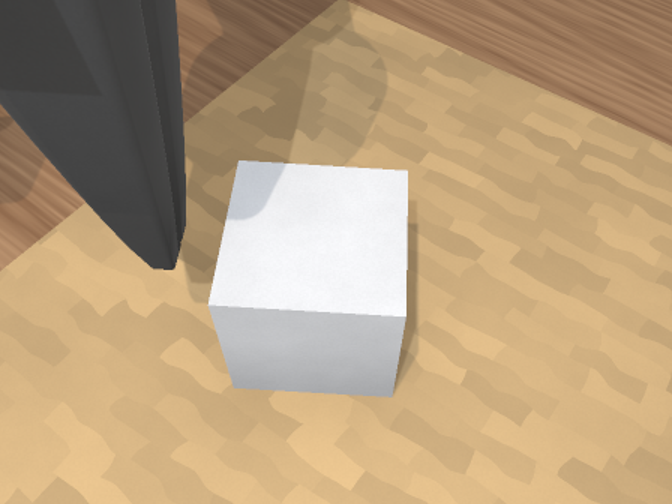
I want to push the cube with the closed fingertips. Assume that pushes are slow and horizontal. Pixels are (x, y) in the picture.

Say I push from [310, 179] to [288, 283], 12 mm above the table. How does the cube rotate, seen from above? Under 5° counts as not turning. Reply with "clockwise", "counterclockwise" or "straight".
counterclockwise

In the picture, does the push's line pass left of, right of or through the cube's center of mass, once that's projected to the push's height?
Left of it

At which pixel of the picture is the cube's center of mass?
[318, 283]

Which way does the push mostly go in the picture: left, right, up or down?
down
